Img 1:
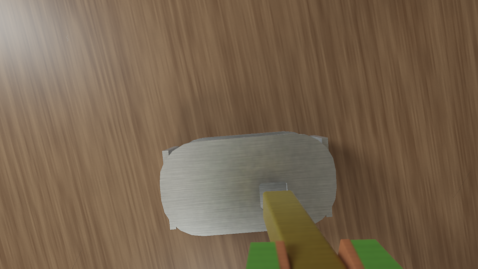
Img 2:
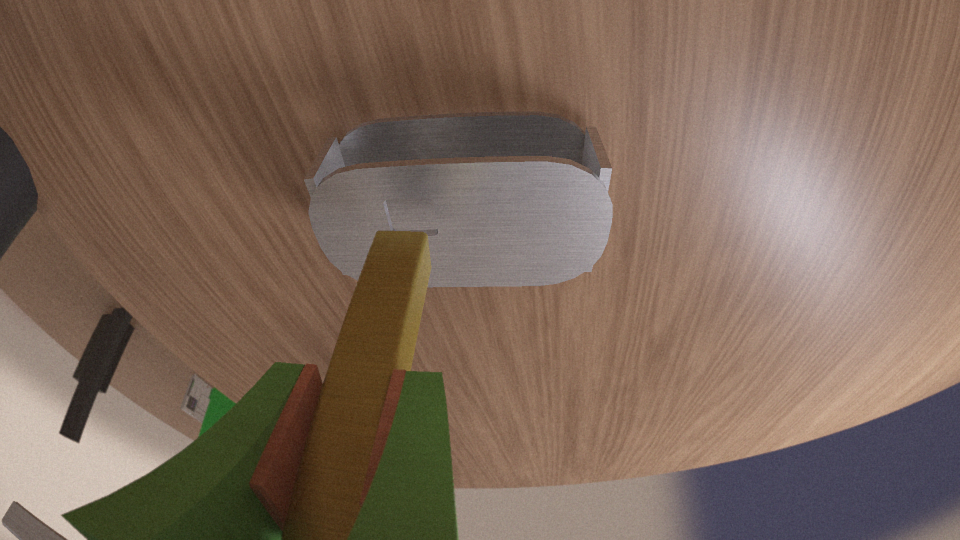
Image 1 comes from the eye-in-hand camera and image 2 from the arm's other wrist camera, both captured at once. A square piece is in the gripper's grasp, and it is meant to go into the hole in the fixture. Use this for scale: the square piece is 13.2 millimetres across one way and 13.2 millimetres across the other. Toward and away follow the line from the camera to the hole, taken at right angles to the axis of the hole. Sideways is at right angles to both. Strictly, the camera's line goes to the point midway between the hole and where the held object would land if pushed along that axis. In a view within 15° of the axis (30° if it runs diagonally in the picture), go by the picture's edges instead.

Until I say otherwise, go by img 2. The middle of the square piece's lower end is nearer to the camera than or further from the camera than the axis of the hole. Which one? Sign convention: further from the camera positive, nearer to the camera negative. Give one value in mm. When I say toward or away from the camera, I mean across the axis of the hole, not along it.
-0.1
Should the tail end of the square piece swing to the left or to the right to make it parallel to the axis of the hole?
Right
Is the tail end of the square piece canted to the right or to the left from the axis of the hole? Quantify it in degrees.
3° left
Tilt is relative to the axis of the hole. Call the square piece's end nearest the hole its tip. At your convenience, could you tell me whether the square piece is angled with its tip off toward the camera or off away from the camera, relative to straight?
Away
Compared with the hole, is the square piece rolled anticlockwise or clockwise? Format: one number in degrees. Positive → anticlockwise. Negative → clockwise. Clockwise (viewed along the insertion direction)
-3
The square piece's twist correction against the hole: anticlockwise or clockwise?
The twist correction is anticlockwise.
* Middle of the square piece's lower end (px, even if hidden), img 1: [277, 204]
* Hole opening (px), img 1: [273, 196]
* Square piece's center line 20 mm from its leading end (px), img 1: [288, 227]
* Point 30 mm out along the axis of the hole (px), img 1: [285, 221]
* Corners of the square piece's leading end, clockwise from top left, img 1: [264, 192], [290, 191], [290, 216], [264, 217]
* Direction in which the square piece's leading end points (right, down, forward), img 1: [-0.04, -0.13, 0.99]
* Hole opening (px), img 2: [411, 218]
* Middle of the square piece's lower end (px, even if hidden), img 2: [404, 249]
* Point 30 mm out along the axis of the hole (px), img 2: [392, 307]
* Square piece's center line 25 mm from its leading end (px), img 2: [382, 327]
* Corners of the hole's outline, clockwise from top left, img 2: [382, 199], [432, 197], [439, 235], [392, 236]
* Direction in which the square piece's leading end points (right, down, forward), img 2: [0.07, -0.70, 0.71]
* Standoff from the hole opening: 11.9 mm
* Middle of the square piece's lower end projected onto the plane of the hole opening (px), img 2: [411, 217]
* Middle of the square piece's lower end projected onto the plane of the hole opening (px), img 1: [273, 196]
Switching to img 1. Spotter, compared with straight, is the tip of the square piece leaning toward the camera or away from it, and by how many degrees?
Toward the camera, 4°
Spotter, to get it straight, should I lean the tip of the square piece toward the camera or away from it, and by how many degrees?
Away from the camera, 4°
